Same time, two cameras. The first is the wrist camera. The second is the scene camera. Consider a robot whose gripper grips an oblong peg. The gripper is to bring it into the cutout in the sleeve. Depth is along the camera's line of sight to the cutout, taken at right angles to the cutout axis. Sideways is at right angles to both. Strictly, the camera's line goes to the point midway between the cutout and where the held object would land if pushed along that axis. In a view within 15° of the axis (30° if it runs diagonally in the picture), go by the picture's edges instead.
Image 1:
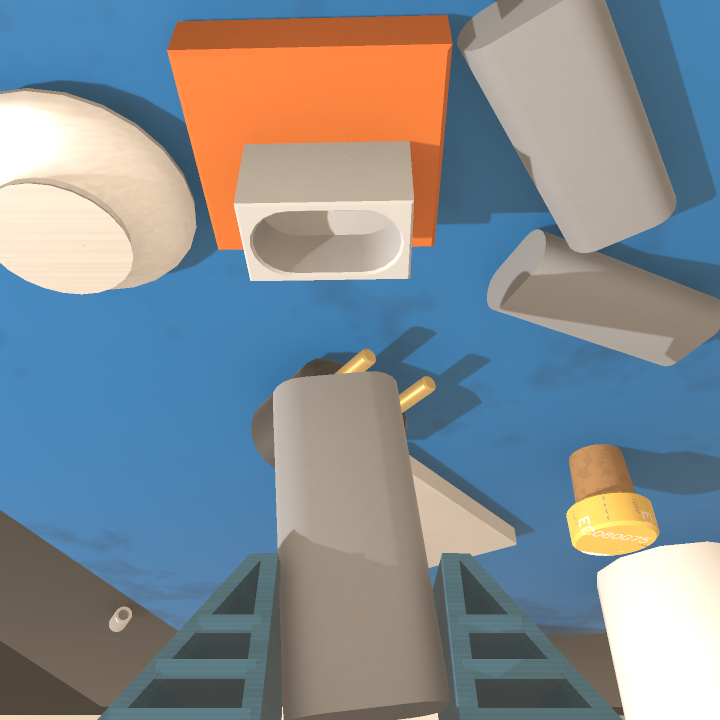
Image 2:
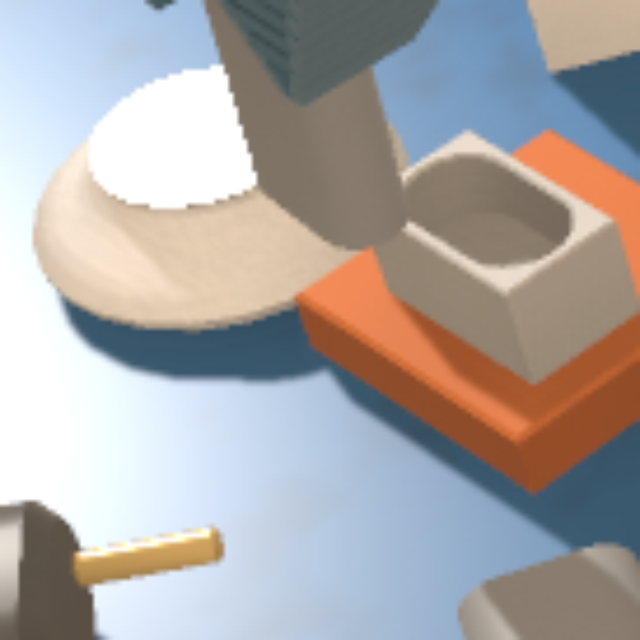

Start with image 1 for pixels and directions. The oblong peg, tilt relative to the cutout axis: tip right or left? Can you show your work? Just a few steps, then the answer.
Tip at (335, 392)
50 mm back along its center line: (368, 711)
If it were straight, that would be at (326, 713)
The difference has a component of 41.5 px right
At about 7.79 px/mm, that's 41.5 / 7.79 = 5.3 mm
Its tail end leans asin(5.3 / 50) = 6° that way, so its tip points left
So: left
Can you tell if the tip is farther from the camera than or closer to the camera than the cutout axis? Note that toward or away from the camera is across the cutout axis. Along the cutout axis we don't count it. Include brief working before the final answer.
Image 1: tip at (335, 392), cutout at (327, 245)
Image 2: tip at (332, 194), cutout at (486, 209)
Let g be the gap along the axis, d the offset away from image 1's camera, and s the offset to the right in image 1
s ≈ 2.3 mm
In image 1 it looks 25.1 mm out along the axis: 0.68 g + 0.74 d - 0.01 s = 25.1
In image 2 it looks 6.5 mm out along the axis: 0.76 g - 0.26 d - 0.59 s = 6.5
Solving: g = 16.7 mm, d = 18.6 mm
So: farther
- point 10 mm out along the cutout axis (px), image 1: (325, 288)
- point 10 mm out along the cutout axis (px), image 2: (467, 150)
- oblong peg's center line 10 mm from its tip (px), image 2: (316, 137)
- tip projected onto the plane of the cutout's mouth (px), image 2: (366, 294)
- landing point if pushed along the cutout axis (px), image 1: (337, 319)
